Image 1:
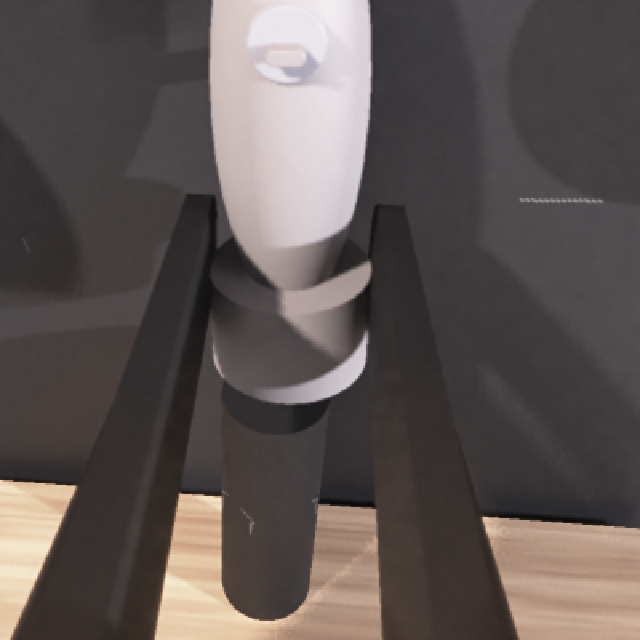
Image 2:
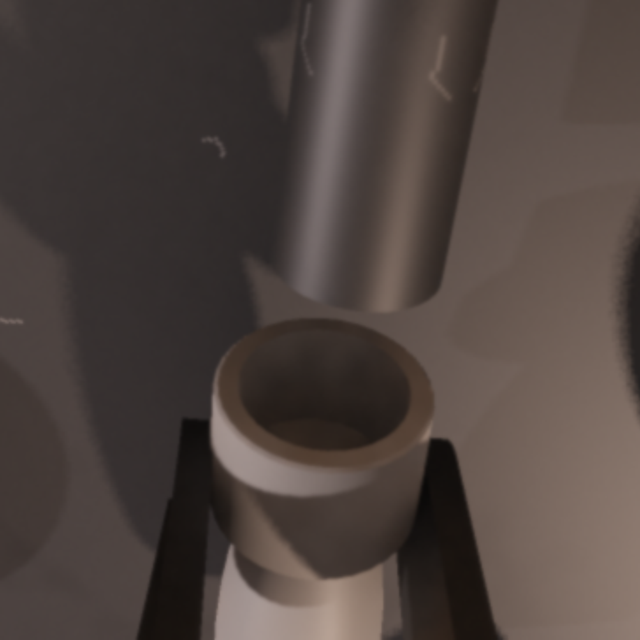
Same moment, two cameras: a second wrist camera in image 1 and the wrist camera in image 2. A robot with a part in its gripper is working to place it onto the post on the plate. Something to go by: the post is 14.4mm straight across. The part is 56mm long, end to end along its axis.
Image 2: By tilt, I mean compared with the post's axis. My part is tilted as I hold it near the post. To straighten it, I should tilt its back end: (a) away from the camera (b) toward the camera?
b
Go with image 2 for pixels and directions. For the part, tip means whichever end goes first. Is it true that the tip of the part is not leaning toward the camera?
No
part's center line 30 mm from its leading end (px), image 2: (299, 613)
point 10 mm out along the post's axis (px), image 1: (278, 338)
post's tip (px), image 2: (356, 264)
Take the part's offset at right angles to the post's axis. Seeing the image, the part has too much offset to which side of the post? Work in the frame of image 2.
The left
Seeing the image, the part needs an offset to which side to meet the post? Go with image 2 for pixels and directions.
The right
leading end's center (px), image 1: (289, 353)
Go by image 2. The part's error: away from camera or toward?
Toward the camera.
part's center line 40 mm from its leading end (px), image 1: (289, 41)
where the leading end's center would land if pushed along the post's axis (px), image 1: (285, 409)
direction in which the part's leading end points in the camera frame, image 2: [0.06, -0.85, -0.53]
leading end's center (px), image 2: (324, 386)
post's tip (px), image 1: (276, 392)
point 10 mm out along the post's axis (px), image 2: (340, 363)
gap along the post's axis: 10.4 mm
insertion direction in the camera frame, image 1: [-0.02, 0.79, 0.61]
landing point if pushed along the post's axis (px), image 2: (341, 281)
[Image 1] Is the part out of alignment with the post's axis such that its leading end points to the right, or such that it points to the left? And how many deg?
right, 3°
